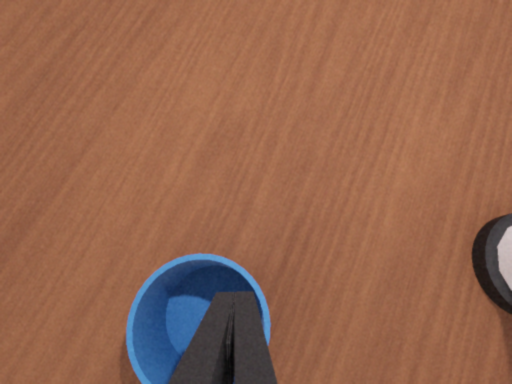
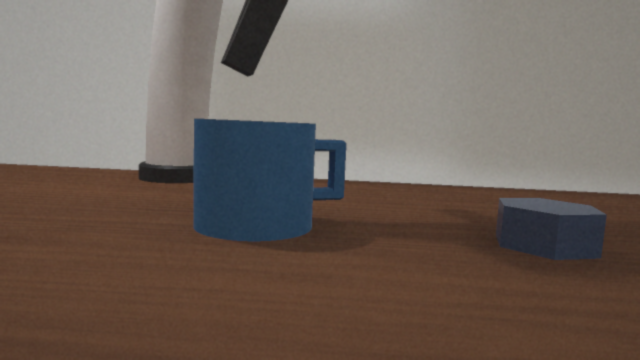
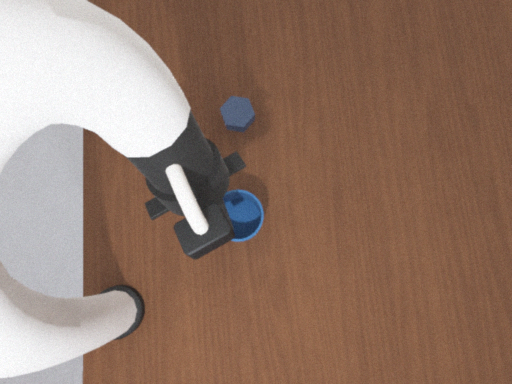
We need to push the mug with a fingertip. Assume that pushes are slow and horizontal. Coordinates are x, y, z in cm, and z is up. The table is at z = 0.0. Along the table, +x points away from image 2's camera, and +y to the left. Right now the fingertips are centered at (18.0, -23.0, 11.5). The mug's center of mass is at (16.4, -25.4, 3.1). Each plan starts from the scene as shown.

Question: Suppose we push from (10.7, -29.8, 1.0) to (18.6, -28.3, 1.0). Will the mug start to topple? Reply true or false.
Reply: false

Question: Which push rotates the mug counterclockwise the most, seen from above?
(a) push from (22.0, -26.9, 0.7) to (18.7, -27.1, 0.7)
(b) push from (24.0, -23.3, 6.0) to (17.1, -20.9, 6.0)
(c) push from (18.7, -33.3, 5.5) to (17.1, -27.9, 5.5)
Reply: (b)

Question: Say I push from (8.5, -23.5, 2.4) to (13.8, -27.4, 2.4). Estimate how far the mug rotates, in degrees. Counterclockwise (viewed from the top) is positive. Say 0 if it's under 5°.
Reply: 38

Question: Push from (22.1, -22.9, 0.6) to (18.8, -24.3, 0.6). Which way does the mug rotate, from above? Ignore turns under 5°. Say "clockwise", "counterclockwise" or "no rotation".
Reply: no rotation

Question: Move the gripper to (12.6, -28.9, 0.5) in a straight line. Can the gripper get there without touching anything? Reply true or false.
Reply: false

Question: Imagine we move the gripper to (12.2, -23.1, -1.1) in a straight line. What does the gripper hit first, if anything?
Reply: The mug

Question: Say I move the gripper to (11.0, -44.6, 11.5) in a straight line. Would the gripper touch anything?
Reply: No

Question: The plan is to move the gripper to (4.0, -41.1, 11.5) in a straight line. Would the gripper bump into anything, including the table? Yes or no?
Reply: No

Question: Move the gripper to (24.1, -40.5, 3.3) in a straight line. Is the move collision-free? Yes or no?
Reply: Yes
